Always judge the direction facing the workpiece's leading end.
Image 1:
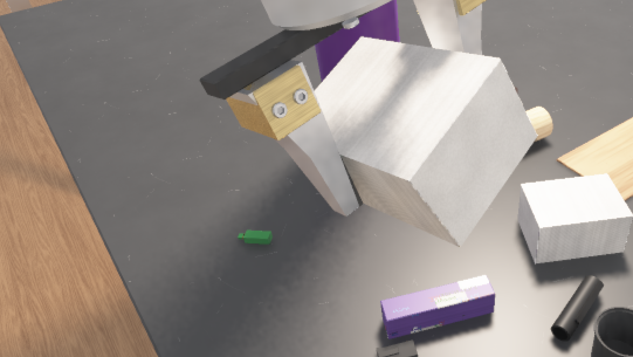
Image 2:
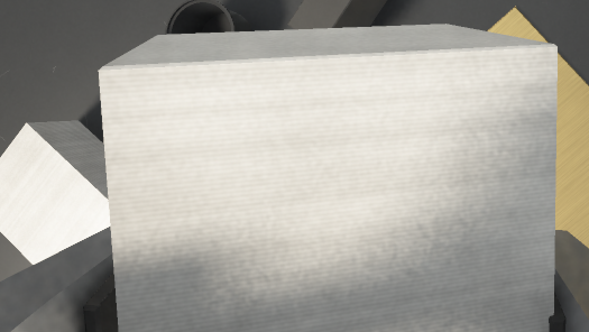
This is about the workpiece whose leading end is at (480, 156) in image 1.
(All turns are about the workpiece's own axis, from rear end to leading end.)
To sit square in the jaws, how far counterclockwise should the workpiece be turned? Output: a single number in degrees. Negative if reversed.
-16
